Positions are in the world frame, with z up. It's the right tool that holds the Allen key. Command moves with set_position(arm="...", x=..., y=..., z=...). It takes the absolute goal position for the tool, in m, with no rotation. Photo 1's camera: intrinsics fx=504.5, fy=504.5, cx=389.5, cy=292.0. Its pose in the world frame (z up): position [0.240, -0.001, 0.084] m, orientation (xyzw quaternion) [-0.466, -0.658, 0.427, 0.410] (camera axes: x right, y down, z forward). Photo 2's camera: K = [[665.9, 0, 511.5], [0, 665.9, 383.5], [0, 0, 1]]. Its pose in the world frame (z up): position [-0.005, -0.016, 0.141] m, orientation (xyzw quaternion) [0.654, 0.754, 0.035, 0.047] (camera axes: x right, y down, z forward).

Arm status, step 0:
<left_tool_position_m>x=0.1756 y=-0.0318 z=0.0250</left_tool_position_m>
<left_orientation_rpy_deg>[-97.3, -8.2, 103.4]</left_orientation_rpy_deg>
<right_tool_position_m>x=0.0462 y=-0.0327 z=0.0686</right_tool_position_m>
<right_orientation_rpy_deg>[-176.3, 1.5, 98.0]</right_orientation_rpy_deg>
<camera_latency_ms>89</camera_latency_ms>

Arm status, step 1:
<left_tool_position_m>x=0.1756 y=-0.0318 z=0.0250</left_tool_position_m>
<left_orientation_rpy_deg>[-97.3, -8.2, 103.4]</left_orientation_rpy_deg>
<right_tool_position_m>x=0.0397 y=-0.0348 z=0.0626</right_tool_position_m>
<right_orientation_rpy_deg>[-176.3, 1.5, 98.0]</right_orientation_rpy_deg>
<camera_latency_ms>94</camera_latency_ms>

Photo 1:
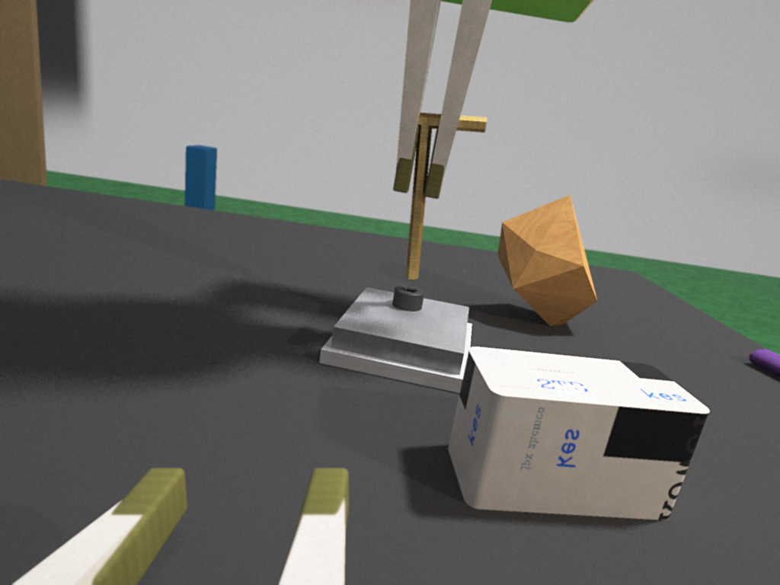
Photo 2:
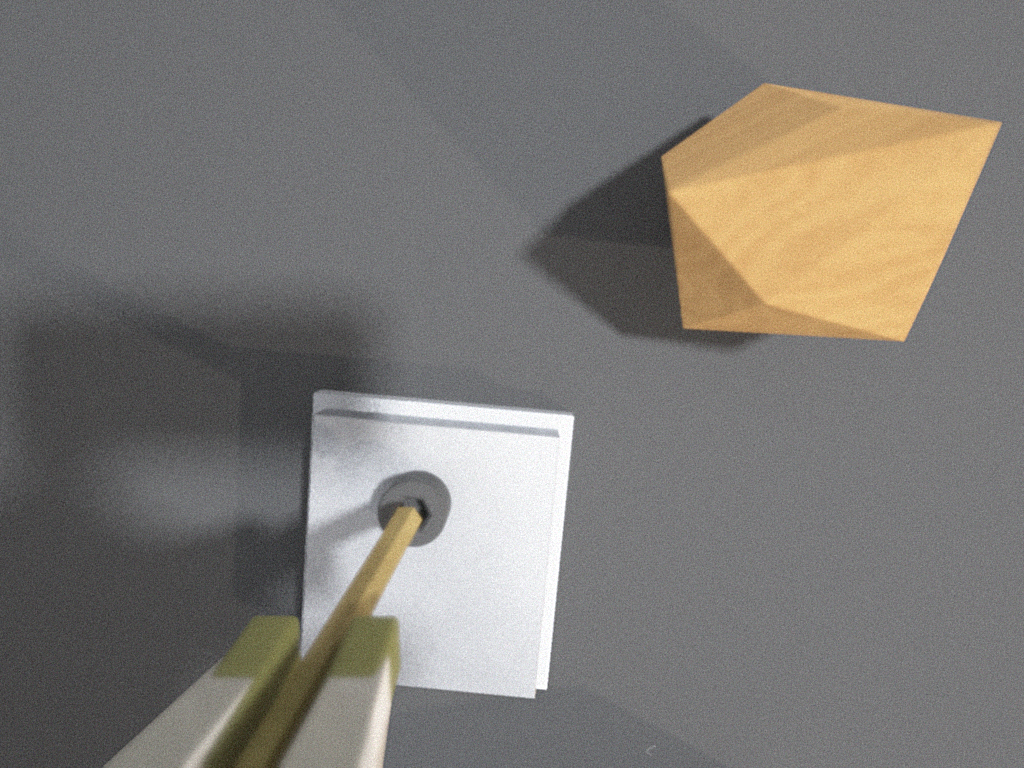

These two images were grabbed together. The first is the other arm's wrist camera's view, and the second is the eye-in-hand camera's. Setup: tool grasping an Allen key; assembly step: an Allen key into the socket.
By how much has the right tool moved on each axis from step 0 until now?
x=-0.0065 y=-0.0021 z=-0.0060
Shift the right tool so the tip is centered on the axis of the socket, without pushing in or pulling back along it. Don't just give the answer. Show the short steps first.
Now at x=0.0397 y=-0.0348 z=0.0626
Move by x=0.0008 y=0.0000 z=0.0000
x: 0.0397 + 0.0008 = 0.0405
y: -0.0348 + 0.0000 = -0.0348
z: 0.0626 + 0.0000 = 0.0626
Answer: set_position(arm="right", x=0.0405, y=-0.0348, z=0.0626)
